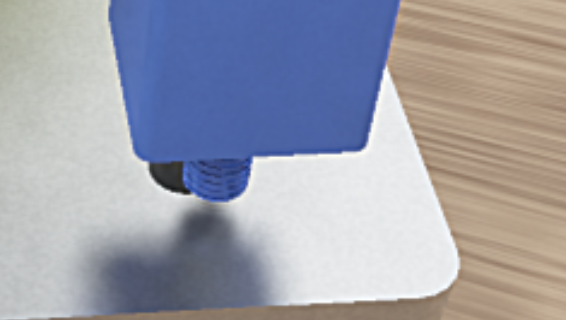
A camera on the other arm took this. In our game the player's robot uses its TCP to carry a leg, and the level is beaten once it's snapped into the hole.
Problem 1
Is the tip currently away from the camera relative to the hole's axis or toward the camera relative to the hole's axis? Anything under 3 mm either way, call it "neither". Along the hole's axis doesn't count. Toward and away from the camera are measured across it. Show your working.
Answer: Tip at (215, 179), hole at (183, 167)
Gap along the axis ≈ 4.2 mm
Pushed straight in, it lands at (211, 202)
Its miss has a component of 29.8 px toward the camera
Scale that way ≈ 6.13 px/mm
Offset = 29.8 / 6.13 = 4.9 mm
Final answer: Toward
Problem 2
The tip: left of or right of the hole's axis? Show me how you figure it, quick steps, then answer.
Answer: Tip at (215, 179), hole at (183, 167)
Gap along the axis ≈ 4.2 mm
Pushed straight in, it lands at (211, 202)
Its miss has a component of 33.1 px right
Scale that way ≈ 8.32 px/mm
Offset = 33.1 / 8.32 = 4.0 mm
Final answer: Right
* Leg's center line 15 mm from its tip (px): (229, 88)
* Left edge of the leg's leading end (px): (183, 174)
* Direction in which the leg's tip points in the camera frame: [-0.01, 0.73, 0.68]
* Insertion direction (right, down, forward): [-0.01, 0.72, 0.69]
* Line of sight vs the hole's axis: 43°
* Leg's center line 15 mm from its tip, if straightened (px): (230, 88)
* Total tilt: 0°
